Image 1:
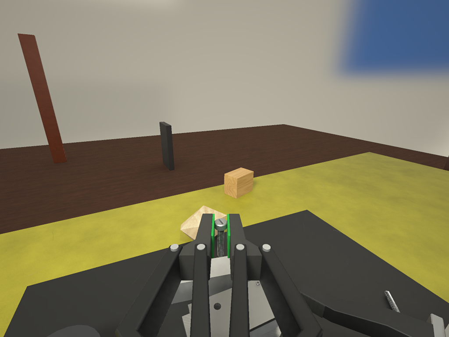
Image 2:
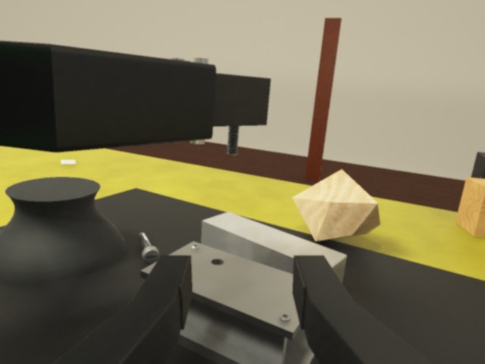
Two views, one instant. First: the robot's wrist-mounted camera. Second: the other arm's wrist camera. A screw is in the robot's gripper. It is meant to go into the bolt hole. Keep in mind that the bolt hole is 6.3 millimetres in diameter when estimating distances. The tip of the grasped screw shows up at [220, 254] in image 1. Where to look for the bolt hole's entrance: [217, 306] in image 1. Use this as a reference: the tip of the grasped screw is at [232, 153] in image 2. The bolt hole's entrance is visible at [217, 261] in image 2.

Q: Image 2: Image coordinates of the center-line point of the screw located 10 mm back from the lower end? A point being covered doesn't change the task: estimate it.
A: [233, 131]
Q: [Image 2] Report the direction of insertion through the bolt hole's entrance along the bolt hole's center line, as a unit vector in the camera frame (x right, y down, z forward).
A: [-0.08, 0.96, 0.26]
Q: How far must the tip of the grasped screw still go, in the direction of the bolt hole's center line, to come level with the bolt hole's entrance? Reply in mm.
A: 53 mm
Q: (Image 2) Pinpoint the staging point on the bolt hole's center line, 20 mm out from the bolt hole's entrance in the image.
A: [219, 222]
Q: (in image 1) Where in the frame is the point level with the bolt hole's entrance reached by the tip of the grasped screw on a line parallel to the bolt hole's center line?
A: [220, 303]
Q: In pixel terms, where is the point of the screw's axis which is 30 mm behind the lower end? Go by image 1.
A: [220, 221]
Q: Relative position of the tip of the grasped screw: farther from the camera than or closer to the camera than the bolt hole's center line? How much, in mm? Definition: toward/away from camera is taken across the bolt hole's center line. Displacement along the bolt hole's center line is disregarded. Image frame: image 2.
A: 0 mm
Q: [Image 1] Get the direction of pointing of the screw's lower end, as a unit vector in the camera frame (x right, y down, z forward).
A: [-0.01, 0.94, 0.35]
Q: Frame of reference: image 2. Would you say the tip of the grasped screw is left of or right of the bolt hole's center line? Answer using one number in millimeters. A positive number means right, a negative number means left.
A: 3
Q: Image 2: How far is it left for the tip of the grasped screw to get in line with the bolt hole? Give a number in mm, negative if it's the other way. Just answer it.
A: 3
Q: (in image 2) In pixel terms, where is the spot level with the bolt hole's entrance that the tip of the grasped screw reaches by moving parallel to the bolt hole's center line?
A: [224, 262]
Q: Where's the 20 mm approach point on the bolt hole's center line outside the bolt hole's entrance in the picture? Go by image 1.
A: [217, 288]
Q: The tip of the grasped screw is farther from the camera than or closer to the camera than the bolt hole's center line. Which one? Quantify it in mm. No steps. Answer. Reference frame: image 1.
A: farther, 2 mm
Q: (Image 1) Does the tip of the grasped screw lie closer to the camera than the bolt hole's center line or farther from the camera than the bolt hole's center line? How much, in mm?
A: farther, 2 mm
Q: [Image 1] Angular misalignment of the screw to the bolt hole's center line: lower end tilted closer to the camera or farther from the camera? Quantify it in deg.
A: 0°
